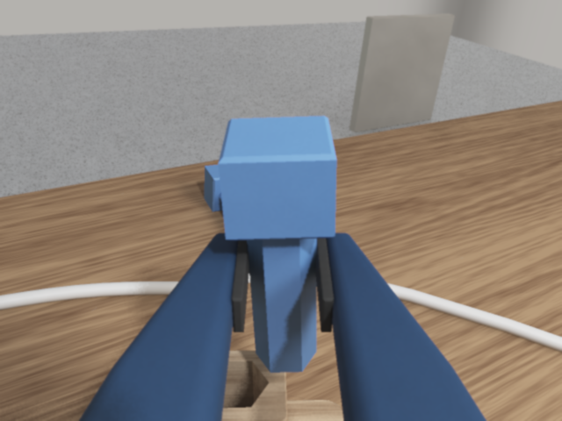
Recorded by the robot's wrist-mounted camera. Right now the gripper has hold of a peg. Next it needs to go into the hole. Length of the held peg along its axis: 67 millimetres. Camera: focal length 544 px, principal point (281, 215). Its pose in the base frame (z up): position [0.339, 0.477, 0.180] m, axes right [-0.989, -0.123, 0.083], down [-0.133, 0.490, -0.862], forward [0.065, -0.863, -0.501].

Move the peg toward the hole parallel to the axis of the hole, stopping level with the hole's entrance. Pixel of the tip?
(285, 376)
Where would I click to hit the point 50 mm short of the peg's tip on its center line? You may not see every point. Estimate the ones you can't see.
(280, 200)
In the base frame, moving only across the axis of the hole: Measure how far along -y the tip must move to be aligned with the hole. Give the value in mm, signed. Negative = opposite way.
-4.6
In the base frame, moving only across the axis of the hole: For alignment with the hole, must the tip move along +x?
Yes
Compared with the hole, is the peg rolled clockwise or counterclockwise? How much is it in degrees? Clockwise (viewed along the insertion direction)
Clockwise, 1.7°
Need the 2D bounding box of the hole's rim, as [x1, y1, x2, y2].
[201, 361, 267, 408]
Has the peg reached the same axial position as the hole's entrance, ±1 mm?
No
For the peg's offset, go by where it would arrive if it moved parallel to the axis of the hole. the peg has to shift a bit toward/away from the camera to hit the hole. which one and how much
toward, 1.9 mm
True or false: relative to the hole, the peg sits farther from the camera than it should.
True
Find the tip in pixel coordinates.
(286, 352)
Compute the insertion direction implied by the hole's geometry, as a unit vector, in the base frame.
[-0.08, -0.01, -1.00]
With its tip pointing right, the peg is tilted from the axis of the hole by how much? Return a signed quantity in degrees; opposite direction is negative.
1.9
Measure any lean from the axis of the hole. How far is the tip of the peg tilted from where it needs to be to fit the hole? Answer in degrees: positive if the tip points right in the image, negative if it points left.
+1.9°
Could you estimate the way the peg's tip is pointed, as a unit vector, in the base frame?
[-0.11, -0.02, -0.99]
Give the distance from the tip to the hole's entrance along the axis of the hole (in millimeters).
9.6 mm
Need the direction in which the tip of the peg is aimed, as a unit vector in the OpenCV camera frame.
[0.03, 0.86, 0.51]
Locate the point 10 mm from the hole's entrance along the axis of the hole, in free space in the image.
(232, 358)
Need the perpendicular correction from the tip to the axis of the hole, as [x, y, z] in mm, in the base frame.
[14.6, 4.6, -1.3]
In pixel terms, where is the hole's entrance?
(234, 383)
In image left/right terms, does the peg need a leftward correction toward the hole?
Yes
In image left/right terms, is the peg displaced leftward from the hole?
No
